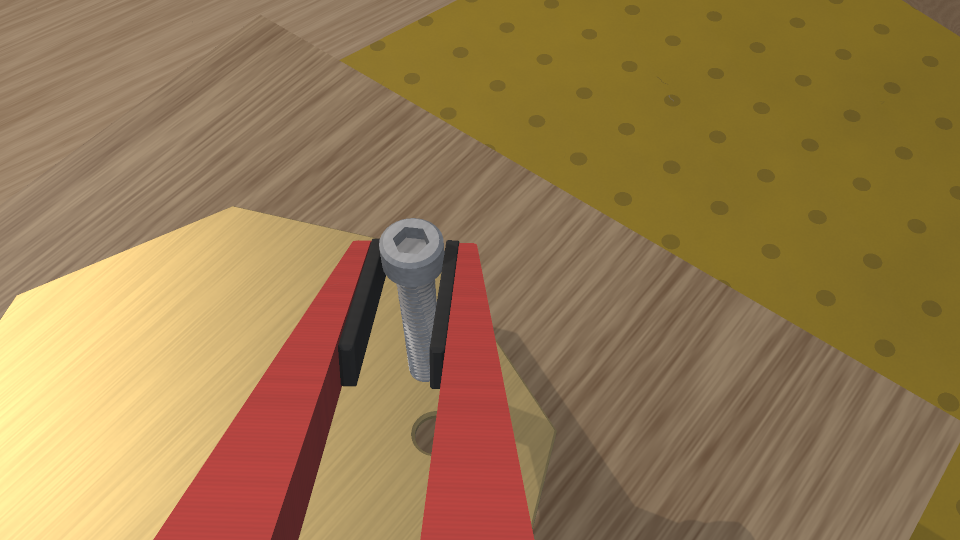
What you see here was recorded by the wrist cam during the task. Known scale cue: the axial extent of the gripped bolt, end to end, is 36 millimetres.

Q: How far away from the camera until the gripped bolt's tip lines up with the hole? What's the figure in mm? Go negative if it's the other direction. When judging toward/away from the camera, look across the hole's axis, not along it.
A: -9
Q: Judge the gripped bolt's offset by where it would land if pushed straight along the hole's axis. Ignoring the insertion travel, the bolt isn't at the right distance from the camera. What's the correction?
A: Bring it closer to the camera.
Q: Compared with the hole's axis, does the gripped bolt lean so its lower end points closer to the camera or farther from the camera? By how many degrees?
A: 2 degrees closer
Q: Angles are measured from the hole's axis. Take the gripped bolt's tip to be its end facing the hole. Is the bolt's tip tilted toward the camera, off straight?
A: Yes.
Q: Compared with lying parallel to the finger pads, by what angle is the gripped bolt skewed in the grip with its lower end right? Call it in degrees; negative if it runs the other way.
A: 0
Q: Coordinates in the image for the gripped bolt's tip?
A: [425, 368]
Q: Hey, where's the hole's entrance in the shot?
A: [435, 433]
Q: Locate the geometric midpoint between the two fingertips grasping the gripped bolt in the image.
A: [416, 256]
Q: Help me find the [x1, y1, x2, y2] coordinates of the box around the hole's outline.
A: [414, 414, 456, 452]
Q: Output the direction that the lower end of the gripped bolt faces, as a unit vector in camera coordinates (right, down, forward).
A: [0.01, 0.59, 0.81]
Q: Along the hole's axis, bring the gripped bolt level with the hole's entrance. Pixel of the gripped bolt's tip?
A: [428, 389]
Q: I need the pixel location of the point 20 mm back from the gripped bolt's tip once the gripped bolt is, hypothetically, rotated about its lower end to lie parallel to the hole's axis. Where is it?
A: [418, 308]
